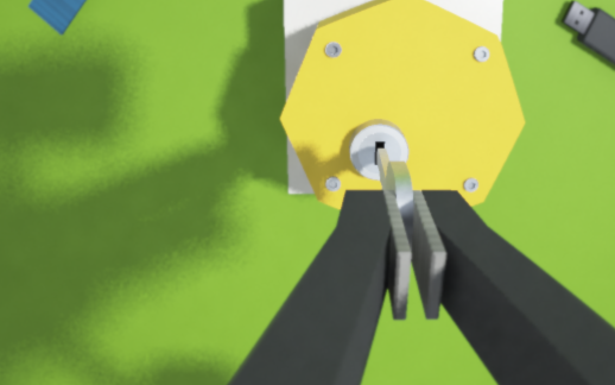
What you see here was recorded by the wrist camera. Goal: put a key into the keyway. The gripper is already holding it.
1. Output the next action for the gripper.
It's lined up and straight, so slide it straight in.
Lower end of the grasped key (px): (380, 156)
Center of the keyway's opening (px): (379, 153)
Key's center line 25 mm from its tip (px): (388, 187)
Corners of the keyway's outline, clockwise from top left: (375, 141), (385, 141), (384, 165), (374, 165)
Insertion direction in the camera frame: [0.00, -0.42, 0.91]
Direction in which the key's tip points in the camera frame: [0.00, -0.43, 0.90]
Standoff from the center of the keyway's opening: 3.4 mm
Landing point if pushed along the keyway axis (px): (379, 153)
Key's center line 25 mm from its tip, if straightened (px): (389, 187)
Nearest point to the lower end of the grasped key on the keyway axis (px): (380, 156)
